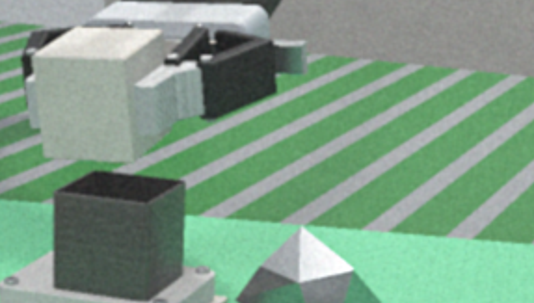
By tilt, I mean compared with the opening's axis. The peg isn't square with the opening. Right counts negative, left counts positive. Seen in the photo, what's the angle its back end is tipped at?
7°
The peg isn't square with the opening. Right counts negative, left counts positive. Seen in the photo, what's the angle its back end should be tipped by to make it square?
-7°
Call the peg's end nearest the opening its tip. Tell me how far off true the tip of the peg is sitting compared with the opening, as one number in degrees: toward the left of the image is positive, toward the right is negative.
-7°
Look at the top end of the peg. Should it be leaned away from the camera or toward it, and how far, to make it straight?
Away from the camera, 6 degrees
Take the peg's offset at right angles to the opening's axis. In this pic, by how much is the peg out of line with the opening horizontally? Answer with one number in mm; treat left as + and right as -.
+4.9 mm
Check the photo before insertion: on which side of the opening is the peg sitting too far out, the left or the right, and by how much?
The left, 4.9 mm
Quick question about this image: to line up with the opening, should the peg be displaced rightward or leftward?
It should be displaced rightward.
